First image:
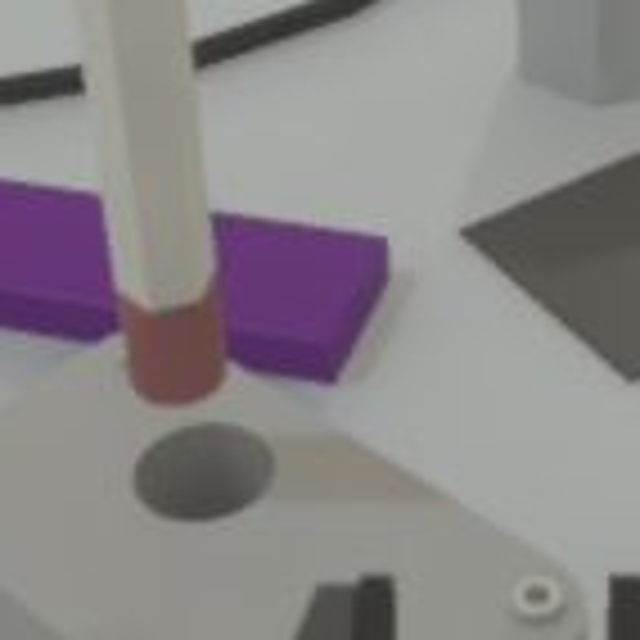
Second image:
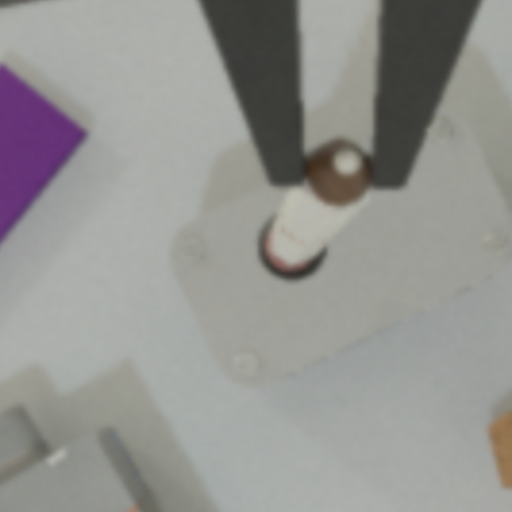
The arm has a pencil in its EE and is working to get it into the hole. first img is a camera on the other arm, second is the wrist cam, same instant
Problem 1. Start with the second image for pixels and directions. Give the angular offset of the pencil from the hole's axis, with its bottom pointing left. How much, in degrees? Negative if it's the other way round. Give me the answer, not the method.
5

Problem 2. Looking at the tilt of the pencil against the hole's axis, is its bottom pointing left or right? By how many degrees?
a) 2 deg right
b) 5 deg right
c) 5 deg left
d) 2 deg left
c

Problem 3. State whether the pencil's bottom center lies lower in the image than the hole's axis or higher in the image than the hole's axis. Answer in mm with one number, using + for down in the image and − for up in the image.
1

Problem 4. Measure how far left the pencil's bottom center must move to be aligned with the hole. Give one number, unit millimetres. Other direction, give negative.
0

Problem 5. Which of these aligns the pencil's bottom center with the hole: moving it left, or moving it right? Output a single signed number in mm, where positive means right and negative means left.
0
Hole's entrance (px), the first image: (203, 471)
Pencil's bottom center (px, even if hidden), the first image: (179, 379)
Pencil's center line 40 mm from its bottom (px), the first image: (135, 42)
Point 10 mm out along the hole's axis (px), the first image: (192, 394)
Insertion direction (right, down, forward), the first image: [0.04, 0.84, 0.55]
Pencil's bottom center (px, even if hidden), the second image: (290, 246)
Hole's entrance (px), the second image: (292, 245)
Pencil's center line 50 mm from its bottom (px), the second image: (306, 222)
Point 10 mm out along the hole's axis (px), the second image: (290, 241)
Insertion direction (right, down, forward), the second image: [-0.05, 0.00, 1.00]
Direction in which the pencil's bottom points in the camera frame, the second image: [-0.13, 0.00, 0.99]
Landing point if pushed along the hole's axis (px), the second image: (291, 250)
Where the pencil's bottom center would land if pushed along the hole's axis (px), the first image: (193, 473)

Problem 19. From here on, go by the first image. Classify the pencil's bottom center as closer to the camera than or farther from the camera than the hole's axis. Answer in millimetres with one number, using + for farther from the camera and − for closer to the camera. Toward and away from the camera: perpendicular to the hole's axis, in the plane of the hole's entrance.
0
